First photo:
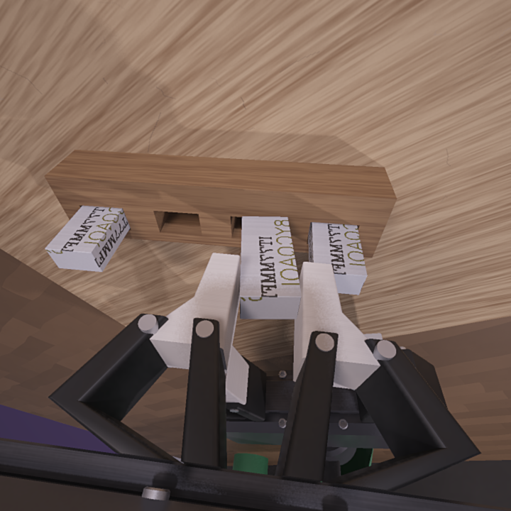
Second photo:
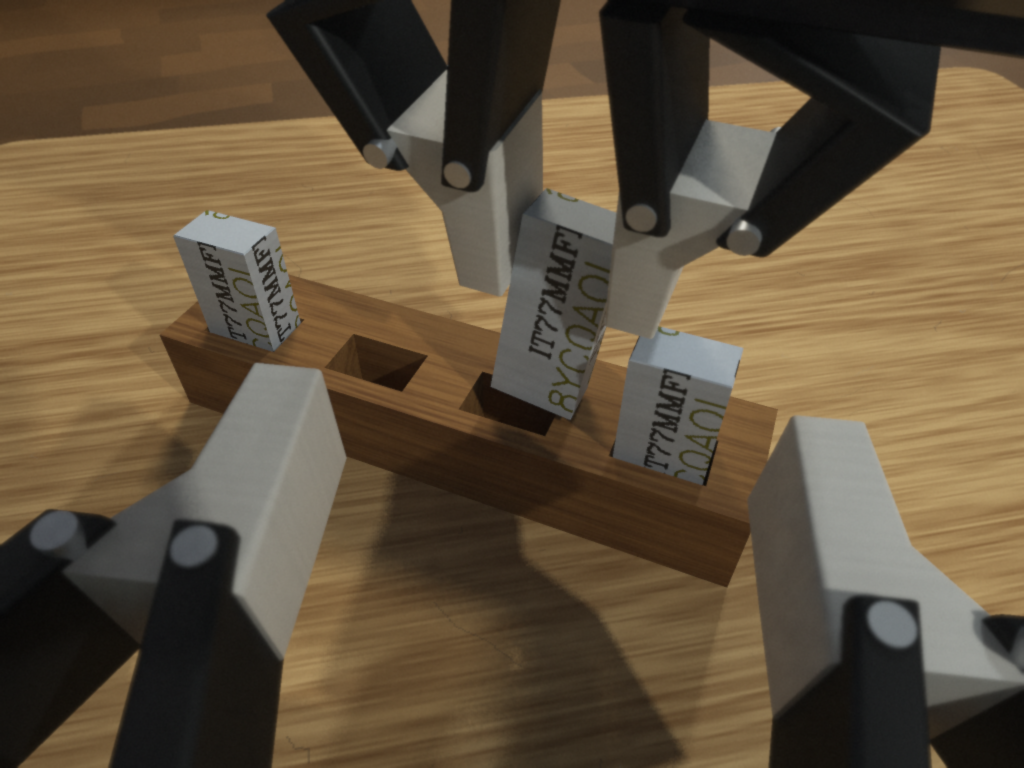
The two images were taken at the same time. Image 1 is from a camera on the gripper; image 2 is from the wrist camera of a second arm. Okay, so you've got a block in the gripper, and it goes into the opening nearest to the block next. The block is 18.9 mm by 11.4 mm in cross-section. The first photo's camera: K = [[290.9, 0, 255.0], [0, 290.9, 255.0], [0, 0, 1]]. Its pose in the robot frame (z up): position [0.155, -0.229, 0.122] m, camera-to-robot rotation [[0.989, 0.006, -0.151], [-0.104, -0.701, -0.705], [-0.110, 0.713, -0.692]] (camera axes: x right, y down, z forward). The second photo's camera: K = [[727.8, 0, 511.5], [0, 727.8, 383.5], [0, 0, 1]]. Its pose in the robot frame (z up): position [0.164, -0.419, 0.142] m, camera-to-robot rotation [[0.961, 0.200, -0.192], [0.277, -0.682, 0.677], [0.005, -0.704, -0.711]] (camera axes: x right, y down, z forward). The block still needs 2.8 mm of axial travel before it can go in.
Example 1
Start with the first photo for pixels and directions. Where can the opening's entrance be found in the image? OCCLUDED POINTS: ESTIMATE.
(253, 229)
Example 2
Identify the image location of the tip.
(264, 227)
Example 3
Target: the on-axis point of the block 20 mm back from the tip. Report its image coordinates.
(266, 258)
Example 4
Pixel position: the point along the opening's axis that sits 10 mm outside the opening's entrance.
(251, 244)
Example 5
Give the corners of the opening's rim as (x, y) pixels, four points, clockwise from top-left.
(230, 216), (277, 219), (275, 241), (231, 238)
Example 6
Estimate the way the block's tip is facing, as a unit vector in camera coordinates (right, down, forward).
[-0.02, -0.66, 0.75]
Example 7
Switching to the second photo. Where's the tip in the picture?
(539, 388)
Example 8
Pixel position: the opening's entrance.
(512, 402)
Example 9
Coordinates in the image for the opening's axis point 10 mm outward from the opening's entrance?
(512, 370)
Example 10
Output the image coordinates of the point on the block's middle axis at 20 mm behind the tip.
(557, 318)
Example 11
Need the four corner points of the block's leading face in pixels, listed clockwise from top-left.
(511, 358), (587, 389), (569, 420), (490, 387)
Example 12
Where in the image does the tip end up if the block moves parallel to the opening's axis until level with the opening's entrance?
(539, 397)
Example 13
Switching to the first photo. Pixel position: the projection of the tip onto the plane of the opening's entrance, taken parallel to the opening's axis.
(264, 223)
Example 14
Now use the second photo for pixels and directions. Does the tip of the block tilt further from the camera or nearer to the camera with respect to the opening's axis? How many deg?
2° nearer
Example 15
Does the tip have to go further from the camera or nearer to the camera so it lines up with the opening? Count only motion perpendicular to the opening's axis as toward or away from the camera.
Nearer
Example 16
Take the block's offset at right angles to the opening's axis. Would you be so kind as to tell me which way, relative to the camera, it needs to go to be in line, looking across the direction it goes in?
Toward the camera
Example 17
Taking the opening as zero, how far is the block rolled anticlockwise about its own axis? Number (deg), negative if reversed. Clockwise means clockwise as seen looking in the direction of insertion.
-1
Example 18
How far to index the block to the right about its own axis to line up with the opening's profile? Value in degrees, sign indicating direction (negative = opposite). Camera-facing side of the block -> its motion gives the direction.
+1
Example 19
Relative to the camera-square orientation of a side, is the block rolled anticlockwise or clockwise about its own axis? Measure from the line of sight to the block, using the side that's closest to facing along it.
Clockwise
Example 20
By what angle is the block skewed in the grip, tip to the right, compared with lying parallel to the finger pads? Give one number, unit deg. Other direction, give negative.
-7
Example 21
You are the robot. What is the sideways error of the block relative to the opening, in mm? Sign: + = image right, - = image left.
+5.9 mm
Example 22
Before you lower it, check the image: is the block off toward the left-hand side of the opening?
No
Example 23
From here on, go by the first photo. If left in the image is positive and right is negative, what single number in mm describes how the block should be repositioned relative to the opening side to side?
+4.4 mm
